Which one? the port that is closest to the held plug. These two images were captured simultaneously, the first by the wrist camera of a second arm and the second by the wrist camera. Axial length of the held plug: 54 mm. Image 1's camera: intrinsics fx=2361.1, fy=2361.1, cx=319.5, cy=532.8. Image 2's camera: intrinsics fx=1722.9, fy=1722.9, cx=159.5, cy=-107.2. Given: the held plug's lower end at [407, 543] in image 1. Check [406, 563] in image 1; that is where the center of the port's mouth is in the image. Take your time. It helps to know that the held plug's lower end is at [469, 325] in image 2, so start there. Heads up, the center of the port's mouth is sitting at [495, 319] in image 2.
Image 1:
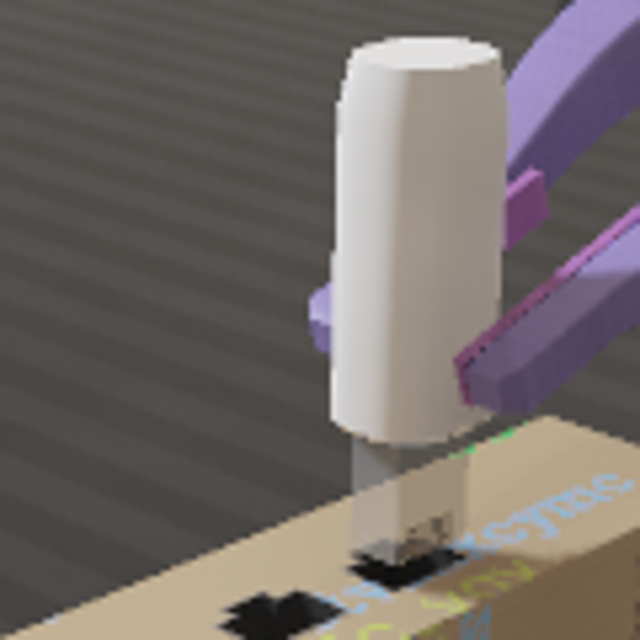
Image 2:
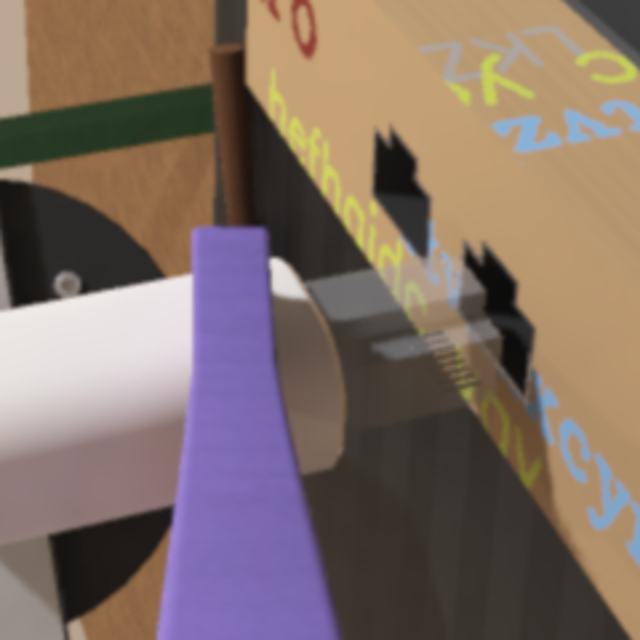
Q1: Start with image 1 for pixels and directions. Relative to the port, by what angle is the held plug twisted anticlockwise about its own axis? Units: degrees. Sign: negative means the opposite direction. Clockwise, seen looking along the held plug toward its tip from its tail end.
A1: 0
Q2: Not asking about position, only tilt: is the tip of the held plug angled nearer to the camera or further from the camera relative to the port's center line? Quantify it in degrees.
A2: 0°
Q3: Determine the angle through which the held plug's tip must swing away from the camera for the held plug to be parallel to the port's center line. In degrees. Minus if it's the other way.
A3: 0
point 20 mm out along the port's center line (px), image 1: [413, 394]
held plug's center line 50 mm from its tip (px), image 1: [424, 94]
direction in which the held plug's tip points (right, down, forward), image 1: [-0.02, 0.91, 0.41]
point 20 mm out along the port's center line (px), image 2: [278, 366]
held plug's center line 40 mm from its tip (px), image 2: [16, 422]
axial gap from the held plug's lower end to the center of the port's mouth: 0.0024 m
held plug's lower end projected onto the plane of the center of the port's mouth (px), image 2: [495, 319]
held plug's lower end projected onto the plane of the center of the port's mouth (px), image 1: [406, 563]
